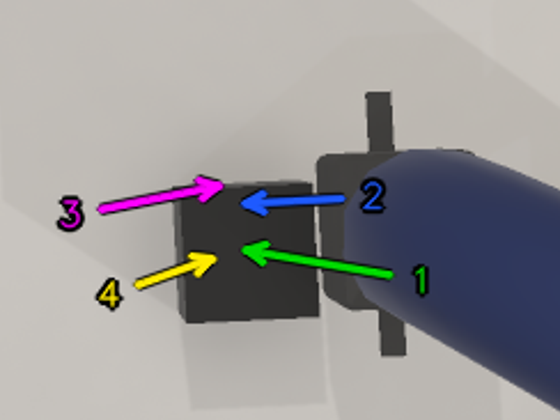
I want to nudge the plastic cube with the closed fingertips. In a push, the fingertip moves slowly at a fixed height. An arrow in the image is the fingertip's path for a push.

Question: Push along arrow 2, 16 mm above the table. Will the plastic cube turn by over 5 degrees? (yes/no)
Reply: yes
